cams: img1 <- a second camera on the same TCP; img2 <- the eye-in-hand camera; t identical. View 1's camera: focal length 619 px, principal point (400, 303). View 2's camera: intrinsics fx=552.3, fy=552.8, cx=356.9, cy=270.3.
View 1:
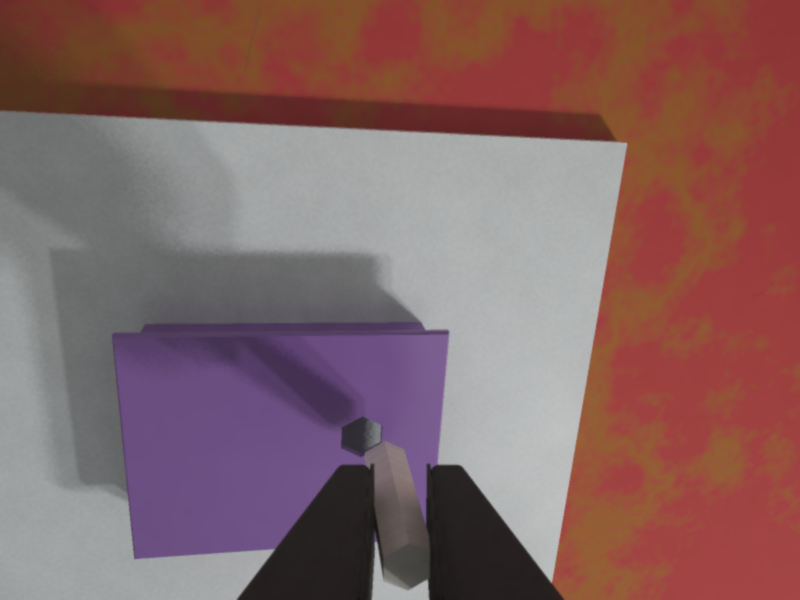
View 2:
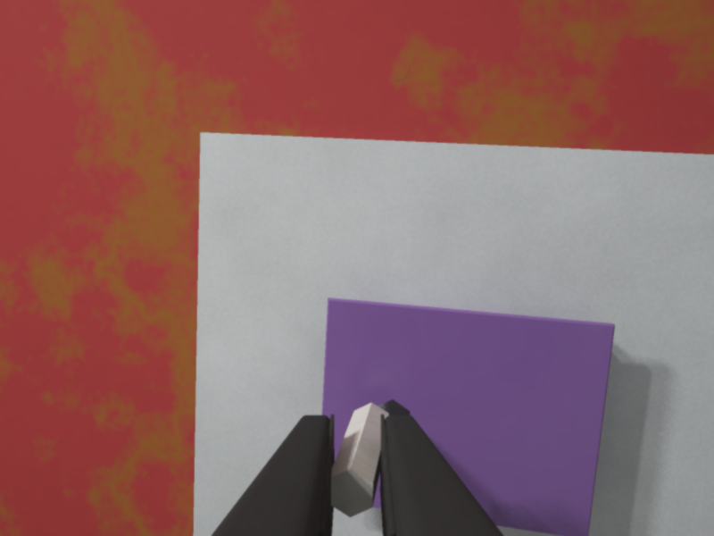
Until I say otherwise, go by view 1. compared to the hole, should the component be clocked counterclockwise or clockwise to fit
clockwise
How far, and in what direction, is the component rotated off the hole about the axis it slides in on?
3 degrees counterclockwise
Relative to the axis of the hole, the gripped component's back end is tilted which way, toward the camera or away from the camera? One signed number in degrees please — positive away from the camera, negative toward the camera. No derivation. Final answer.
-1
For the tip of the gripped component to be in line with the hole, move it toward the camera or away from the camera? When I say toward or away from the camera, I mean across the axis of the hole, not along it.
Toward
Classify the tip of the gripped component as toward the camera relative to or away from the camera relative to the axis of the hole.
Away
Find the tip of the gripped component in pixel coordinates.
(384, 460)
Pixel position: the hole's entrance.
(361, 437)
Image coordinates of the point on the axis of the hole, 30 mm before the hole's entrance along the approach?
(382, 533)
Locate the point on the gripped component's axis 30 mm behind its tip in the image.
(408, 566)
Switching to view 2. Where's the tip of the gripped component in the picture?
(371, 421)
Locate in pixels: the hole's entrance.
(391, 419)
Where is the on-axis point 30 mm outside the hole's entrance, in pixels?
(373, 482)
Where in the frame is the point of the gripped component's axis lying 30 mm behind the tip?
(350, 493)
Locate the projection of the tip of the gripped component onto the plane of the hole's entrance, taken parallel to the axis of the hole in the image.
(375, 410)
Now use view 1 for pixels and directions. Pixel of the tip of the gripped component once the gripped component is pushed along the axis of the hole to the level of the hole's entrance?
(380, 443)
